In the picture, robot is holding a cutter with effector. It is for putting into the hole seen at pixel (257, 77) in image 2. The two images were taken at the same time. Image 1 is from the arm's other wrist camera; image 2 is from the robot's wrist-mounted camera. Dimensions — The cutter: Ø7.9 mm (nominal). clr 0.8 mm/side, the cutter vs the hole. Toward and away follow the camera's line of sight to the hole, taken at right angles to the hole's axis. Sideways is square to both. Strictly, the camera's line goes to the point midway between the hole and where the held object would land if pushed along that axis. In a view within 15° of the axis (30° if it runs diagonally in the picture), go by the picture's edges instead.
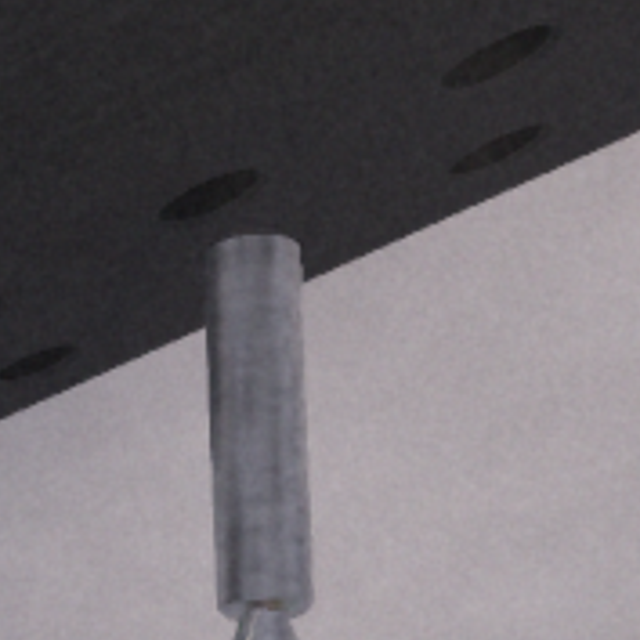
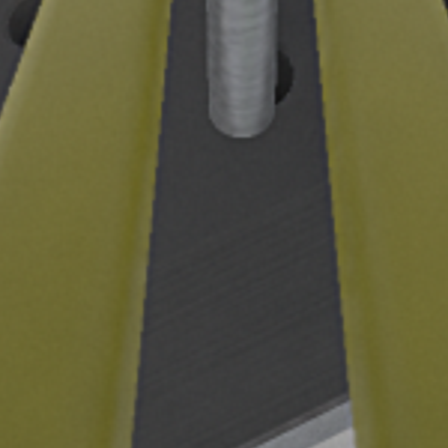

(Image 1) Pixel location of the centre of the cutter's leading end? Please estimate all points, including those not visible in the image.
(250, 244)
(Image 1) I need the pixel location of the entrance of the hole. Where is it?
(211, 201)
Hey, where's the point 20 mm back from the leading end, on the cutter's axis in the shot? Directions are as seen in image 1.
(260, 489)
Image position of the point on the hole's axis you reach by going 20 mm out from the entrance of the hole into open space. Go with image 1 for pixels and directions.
(288, 416)
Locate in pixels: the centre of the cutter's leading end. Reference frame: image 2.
(241, 111)
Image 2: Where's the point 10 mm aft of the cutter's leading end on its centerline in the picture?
(241, 61)
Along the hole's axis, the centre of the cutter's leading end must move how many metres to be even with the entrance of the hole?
0.0076 m
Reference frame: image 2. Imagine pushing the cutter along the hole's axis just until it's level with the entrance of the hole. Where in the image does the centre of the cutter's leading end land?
(260, 146)
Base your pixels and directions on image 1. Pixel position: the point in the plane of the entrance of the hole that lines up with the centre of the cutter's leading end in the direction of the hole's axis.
(219, 155)
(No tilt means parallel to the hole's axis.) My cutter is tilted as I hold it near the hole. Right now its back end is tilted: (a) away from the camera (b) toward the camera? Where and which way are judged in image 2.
b
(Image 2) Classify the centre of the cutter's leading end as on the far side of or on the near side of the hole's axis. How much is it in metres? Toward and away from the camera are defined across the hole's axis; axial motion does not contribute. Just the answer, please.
0.0092 m to the near side
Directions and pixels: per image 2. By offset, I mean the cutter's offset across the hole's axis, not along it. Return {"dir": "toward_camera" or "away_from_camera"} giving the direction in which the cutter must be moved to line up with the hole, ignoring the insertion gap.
{"dir": "away_from_camera"}
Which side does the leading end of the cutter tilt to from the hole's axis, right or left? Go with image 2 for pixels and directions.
left
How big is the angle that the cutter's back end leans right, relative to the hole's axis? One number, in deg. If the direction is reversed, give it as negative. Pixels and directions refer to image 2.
15
